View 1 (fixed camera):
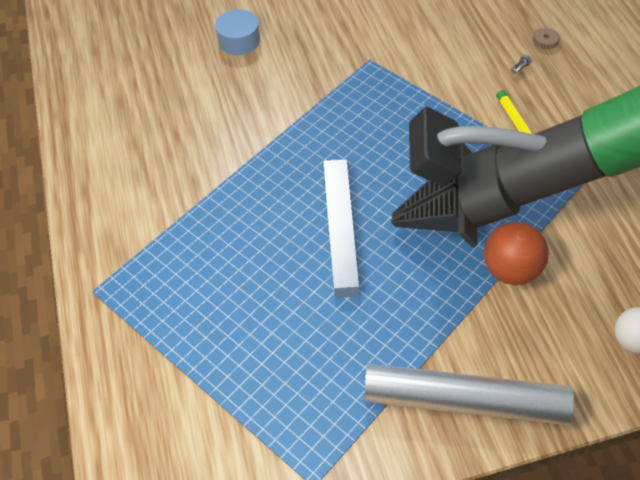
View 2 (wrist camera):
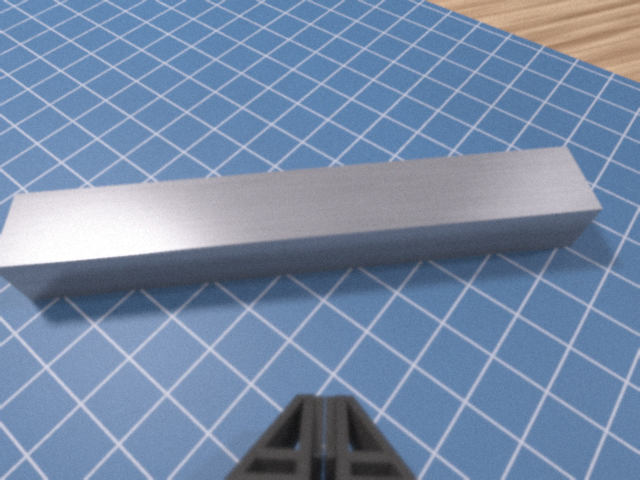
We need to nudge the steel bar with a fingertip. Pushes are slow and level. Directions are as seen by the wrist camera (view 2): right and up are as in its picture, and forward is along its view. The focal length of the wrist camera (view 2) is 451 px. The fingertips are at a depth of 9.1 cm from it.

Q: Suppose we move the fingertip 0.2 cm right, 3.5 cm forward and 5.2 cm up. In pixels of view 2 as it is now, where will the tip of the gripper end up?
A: (329, 175)

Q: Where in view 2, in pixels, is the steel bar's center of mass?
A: (305, 221)

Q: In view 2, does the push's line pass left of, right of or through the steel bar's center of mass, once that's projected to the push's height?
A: Right of it

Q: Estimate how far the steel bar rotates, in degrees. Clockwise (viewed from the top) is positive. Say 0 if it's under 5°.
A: -12
